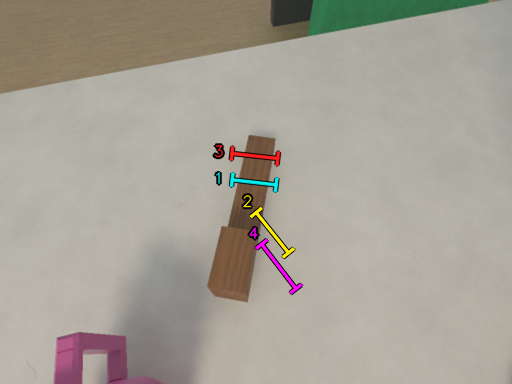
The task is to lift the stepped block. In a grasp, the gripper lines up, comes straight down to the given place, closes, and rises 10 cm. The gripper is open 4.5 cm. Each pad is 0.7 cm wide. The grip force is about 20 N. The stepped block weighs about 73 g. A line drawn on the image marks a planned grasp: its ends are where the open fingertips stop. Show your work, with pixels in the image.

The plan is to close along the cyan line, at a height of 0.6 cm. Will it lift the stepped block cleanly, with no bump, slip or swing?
Open fingertips: [232, 179] and [276, 184]
Way in: clear.
The fingers overlap it by 1.1 cm from their tips.
Width at the pads: 2.8 cm
Once gripped, the pads press on it head-on.
Weight: about 73 g
Center of mass: [244, 224], 5.1 cm horizontally from the middle of where it's gripped
The pads can hold that.
Answer: Yes.
